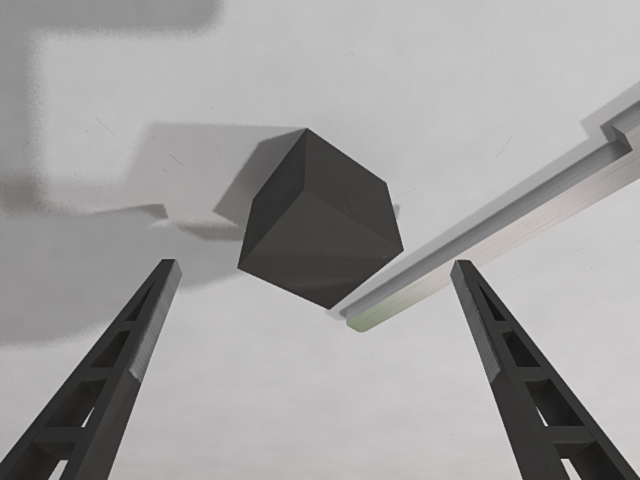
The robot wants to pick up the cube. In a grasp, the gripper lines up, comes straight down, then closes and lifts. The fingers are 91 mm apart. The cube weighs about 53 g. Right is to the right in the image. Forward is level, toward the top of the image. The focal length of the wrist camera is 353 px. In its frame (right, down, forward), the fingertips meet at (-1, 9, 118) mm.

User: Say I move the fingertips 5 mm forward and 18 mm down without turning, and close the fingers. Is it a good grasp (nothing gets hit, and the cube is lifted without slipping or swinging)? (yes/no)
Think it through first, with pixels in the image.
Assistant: Open fingertips: (191, 221) and (443, 221)
Their height above the table: 21 mm
Way in: clear.
The fingers overlap it by 18 mm from their tips.
Width at the pads: 52 mm
Once gripped, the pads press on it about 10° from head-on.
Weight: about 53 g
Center of mass: (318, 221), 2 mm horizontally from the middle of where it's gripped
The pads can hold that.
Answer: yes
